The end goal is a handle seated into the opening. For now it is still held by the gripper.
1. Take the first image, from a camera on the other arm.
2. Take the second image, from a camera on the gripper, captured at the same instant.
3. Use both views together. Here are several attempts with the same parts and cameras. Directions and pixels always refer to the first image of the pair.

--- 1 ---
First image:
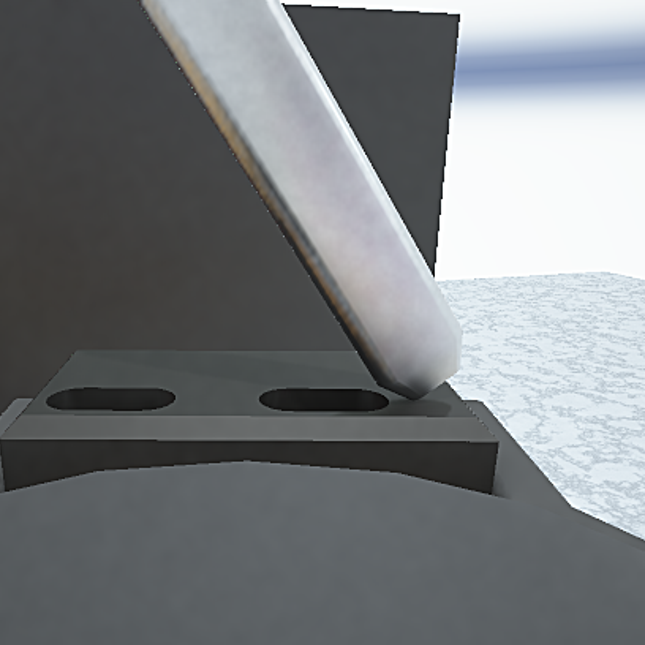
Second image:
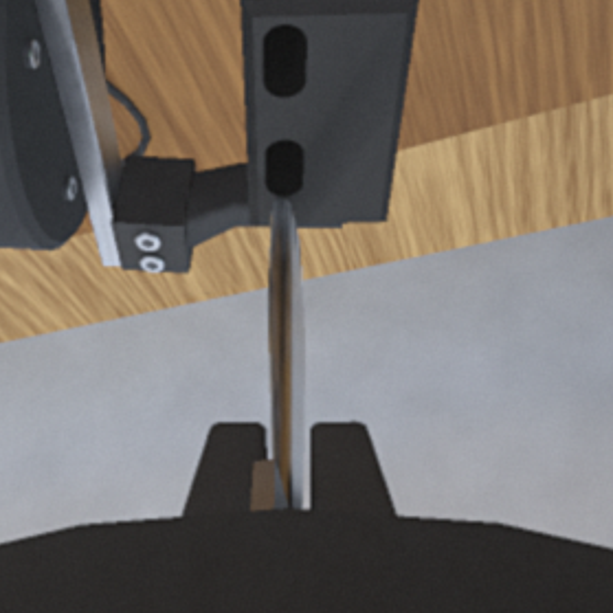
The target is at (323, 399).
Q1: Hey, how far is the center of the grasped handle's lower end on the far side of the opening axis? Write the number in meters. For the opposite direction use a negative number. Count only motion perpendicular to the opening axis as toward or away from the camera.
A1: 0.003
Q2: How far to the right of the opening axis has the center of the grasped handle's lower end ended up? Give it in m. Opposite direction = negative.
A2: 0.013
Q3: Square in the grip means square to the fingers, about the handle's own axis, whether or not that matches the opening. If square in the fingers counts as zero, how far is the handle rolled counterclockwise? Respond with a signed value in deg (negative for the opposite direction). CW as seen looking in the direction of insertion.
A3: 13
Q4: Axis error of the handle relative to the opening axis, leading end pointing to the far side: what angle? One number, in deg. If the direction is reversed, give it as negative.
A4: 10
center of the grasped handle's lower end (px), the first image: (434, 382)
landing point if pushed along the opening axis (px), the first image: (433, 398)
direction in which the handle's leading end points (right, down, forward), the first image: [0.55, 0.78, 0.30]

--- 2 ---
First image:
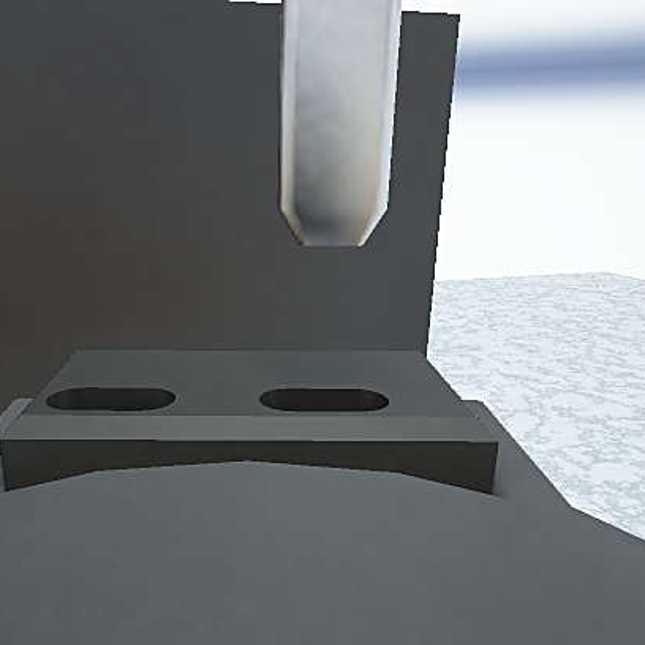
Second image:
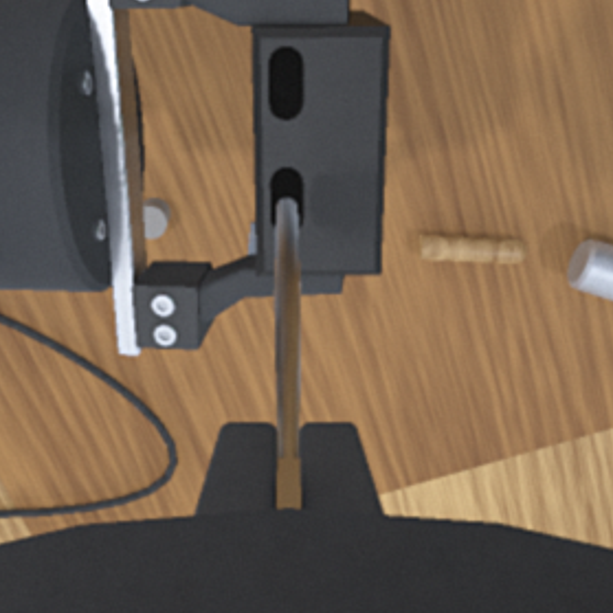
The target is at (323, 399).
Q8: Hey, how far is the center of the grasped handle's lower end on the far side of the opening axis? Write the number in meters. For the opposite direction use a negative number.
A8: 0.000
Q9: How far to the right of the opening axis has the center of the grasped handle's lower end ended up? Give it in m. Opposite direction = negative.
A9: 0.000
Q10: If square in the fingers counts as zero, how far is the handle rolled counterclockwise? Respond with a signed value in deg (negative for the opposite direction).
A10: 0
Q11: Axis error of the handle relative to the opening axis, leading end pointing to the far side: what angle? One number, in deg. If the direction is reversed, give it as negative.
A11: 0
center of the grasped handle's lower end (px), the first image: (330, 244)
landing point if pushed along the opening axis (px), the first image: (323, 399)
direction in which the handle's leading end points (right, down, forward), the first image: [0.00, 0.94, 0.33]

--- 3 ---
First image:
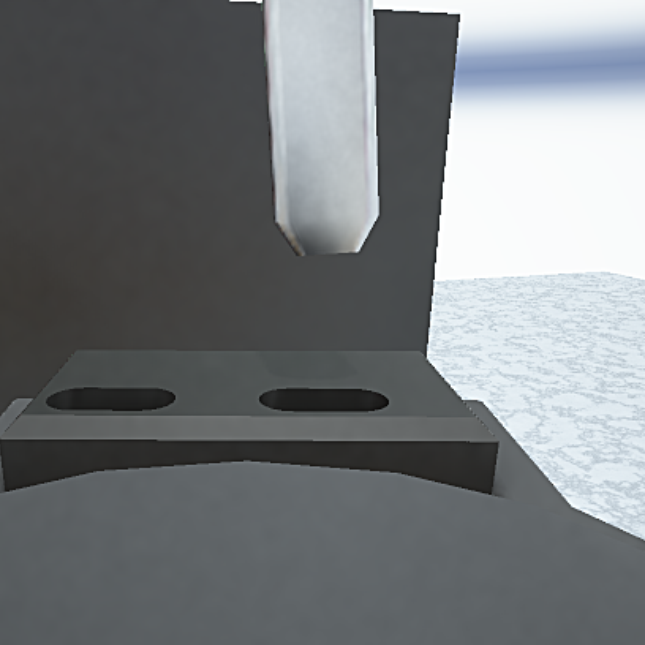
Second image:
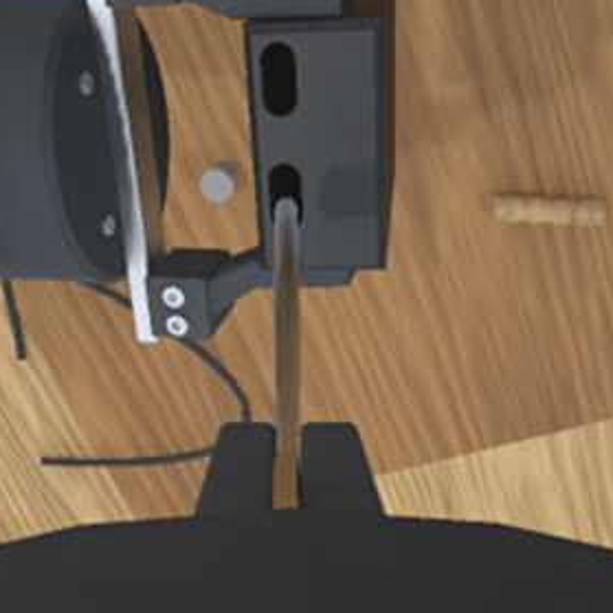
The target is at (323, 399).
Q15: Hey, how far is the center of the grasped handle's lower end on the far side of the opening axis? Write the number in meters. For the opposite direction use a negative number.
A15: 0.003
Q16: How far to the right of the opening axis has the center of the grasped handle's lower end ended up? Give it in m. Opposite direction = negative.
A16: 0.000
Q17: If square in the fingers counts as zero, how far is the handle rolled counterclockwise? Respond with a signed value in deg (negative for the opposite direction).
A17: 2
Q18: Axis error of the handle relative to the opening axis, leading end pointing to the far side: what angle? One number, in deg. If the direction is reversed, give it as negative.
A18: -7
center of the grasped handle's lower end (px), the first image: (327, 253)
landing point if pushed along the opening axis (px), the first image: (321, 392)
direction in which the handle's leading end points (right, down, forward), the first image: [0.07, 0.98, 0.19]

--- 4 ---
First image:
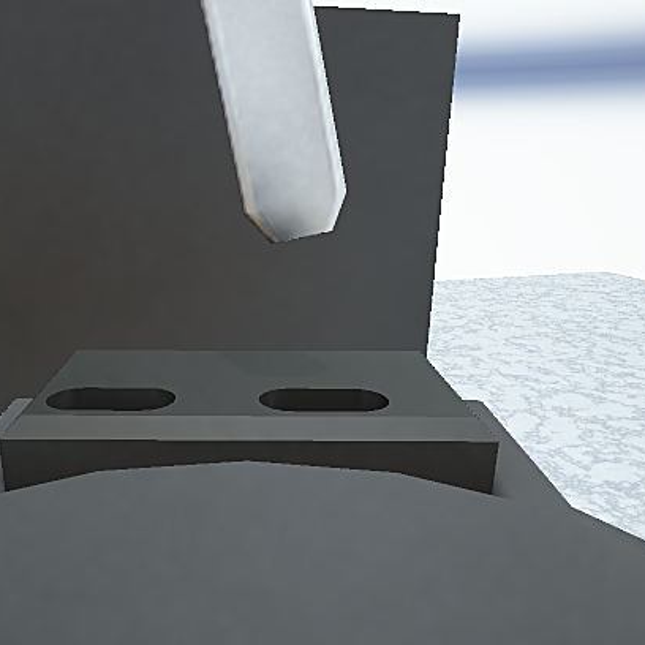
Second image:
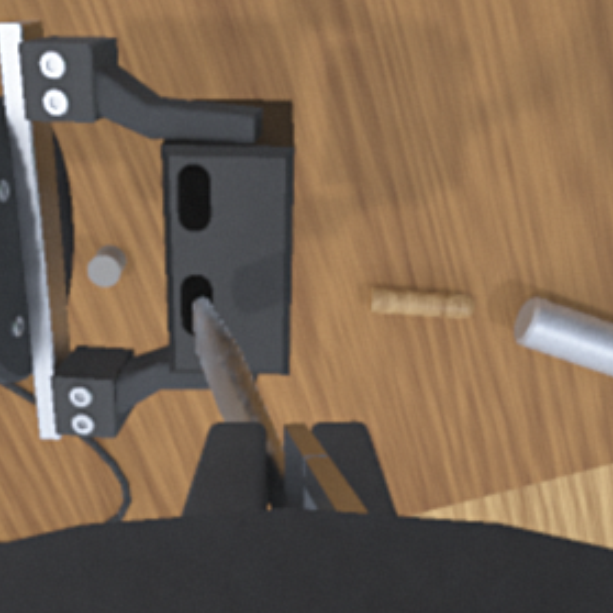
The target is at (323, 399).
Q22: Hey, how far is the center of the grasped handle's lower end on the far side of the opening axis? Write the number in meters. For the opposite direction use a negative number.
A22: 0.003
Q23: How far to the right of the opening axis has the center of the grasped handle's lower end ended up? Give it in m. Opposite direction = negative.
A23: -0.003
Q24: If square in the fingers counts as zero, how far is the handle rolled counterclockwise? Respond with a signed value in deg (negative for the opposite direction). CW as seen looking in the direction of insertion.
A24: 1
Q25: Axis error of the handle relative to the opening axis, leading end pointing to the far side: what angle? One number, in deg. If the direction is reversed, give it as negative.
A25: -8
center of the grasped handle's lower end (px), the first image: (301, 237)
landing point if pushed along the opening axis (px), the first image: (296, 391)
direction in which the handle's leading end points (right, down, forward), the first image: [0.21, 0.96, 0.16]

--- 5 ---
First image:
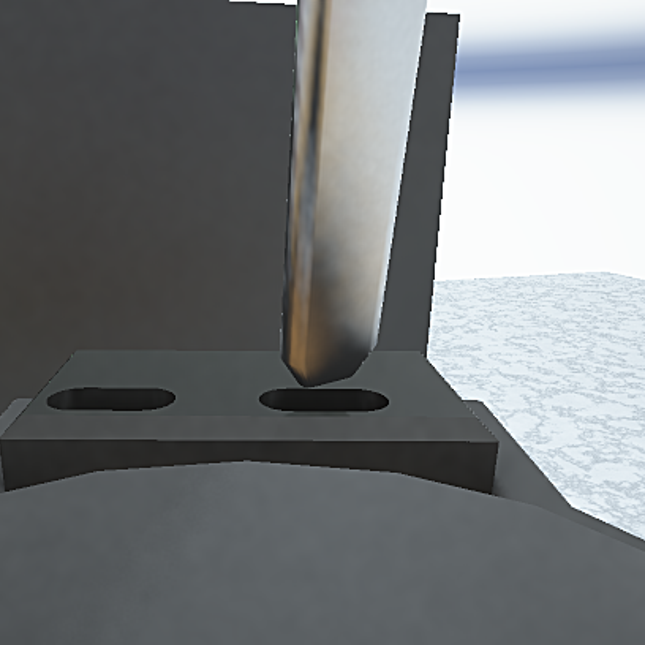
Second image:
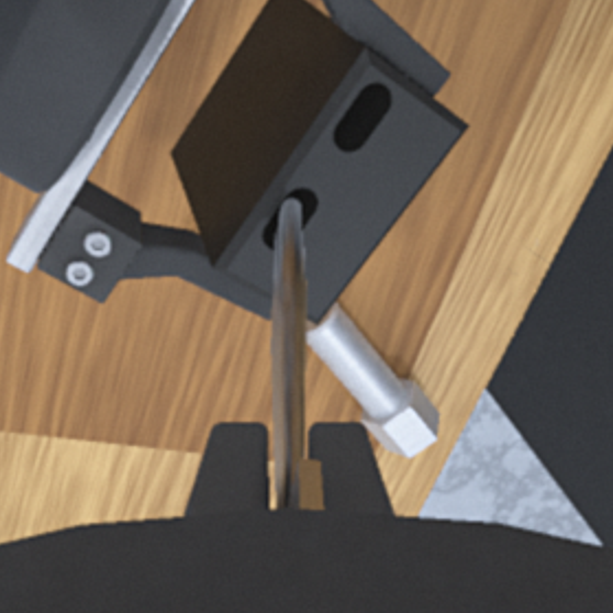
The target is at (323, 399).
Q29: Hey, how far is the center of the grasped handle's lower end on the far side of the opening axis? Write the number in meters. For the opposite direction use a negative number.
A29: -0.002
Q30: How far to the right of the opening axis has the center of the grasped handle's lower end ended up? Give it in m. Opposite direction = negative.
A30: 0.000
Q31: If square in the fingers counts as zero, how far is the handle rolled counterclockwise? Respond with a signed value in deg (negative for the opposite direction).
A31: -11
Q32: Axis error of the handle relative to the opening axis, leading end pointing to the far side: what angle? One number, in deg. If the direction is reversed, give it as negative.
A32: 16
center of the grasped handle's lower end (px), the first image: (326, 376)
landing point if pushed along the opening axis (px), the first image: (324, 404)
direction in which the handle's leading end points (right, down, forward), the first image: [0.00, 0.82, 0.57]

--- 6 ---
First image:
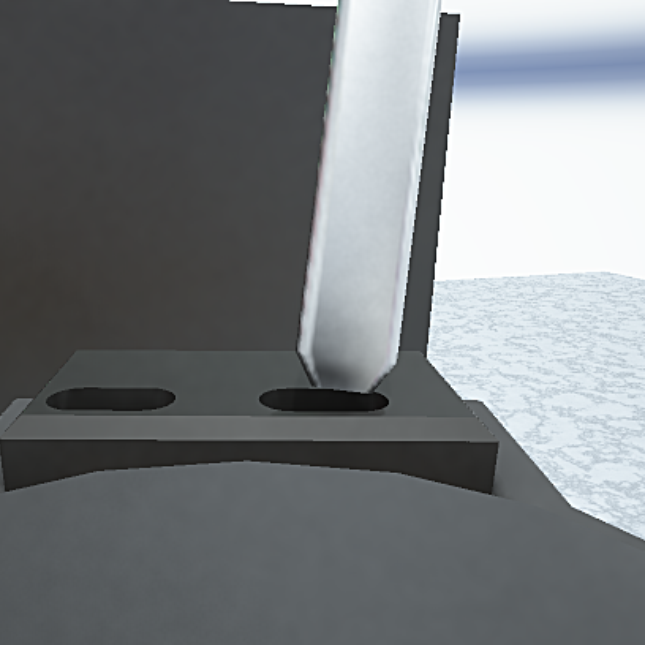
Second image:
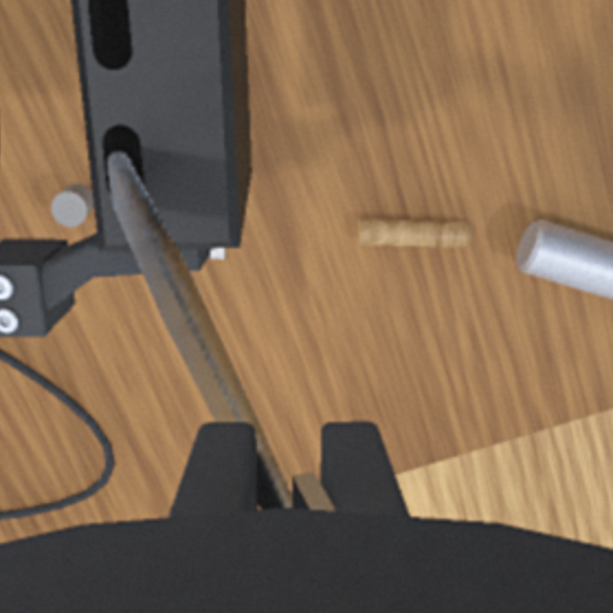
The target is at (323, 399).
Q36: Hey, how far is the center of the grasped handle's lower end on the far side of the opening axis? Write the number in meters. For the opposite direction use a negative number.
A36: -0.001
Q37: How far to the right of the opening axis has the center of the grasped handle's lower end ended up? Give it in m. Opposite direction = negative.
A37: 0.002
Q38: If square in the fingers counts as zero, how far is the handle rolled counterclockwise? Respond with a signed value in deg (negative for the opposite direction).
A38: -1
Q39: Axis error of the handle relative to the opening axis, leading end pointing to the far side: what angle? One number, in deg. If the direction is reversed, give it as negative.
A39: -18
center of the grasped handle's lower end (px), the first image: (341, 390)
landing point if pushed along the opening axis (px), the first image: (341, 403)
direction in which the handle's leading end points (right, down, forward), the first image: [-0.12, 0.99, 0.03]
